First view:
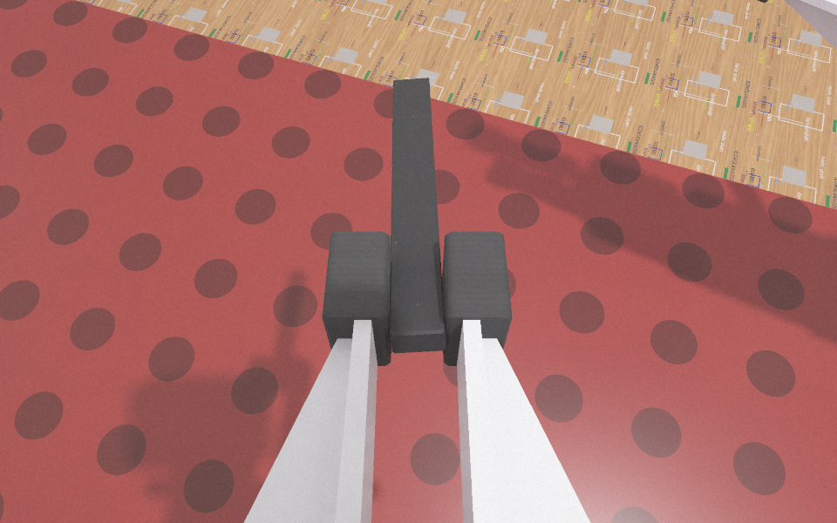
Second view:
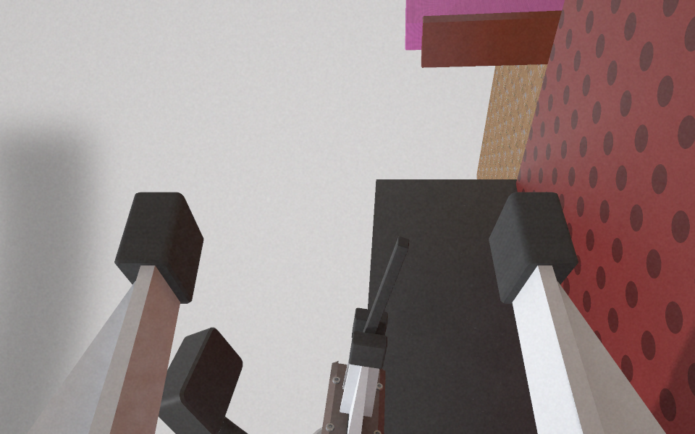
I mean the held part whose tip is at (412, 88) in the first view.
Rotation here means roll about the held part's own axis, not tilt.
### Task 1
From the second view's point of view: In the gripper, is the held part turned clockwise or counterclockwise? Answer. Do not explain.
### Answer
Clockwise

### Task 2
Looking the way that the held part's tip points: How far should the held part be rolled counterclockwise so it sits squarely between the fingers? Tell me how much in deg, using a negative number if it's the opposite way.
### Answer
-4
